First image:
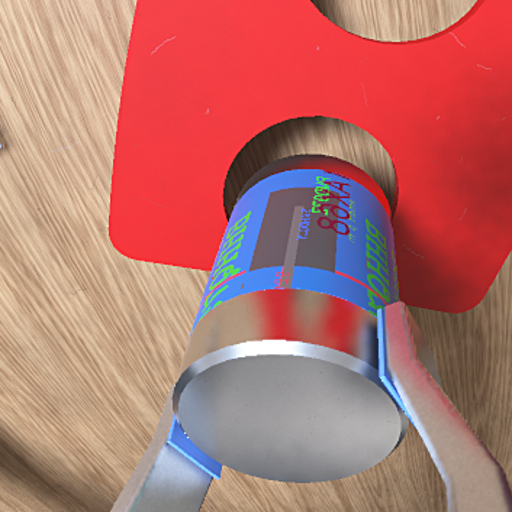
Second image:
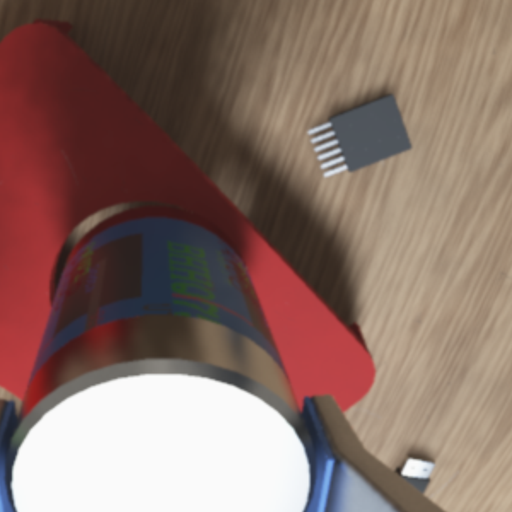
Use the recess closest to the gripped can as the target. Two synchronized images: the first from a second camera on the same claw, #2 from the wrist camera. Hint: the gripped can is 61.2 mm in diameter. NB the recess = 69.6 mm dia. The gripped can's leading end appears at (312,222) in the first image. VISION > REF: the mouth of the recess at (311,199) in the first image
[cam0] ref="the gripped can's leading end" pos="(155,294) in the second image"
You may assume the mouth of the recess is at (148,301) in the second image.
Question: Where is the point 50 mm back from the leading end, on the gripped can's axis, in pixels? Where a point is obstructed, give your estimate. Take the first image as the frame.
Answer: (301,308)
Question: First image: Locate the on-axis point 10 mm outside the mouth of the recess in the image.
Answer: (313,211)
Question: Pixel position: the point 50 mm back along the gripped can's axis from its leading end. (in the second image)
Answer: (157,376)
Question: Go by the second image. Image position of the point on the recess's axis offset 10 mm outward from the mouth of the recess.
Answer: (143,313)
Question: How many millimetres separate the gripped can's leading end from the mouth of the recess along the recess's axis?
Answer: 7.2 mm
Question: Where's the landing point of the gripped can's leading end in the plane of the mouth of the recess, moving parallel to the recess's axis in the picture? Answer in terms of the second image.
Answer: (158,286)
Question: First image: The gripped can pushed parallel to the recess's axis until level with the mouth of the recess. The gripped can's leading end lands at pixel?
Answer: (311,213)
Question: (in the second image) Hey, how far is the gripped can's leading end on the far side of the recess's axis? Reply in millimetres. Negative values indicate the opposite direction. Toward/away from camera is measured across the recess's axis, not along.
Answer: -6.4
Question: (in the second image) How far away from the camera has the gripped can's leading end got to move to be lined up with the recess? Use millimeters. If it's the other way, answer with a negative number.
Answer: 6.4
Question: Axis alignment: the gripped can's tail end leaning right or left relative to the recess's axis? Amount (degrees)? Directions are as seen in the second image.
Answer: right, 8°
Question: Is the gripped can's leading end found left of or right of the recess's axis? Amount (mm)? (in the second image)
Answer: right, 1.4 mm
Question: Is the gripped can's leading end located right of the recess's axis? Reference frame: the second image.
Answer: yes
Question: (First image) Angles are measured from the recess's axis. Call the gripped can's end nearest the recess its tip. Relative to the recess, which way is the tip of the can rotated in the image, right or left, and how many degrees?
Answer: Right, 8 degrees
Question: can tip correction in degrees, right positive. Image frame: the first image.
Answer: -8
